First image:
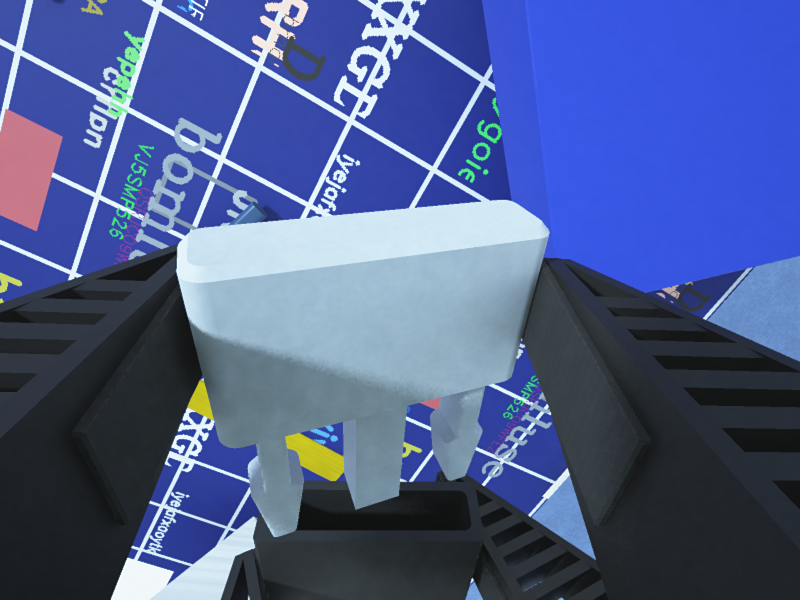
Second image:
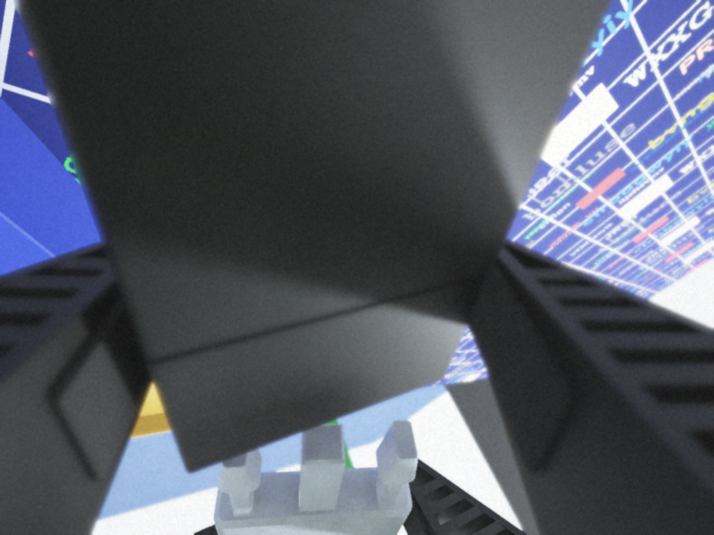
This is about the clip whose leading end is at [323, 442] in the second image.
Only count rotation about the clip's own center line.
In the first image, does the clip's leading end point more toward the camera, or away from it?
away
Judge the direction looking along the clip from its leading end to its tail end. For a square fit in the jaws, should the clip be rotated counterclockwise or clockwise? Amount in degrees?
20 deg counterclockwise
